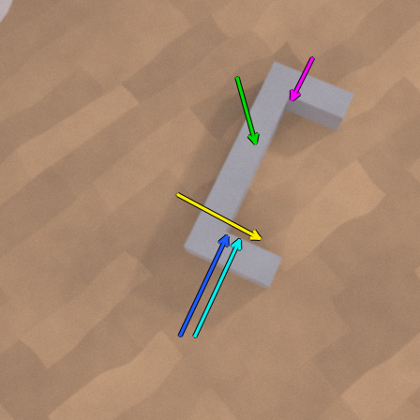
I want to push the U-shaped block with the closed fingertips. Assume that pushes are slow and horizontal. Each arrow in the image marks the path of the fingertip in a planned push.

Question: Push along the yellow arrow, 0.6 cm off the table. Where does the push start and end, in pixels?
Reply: From (178, 194) to (259, 238)

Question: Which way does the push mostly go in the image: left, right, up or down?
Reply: right

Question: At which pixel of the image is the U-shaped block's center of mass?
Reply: (258, 167)

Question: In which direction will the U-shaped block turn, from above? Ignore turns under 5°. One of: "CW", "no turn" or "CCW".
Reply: CCW
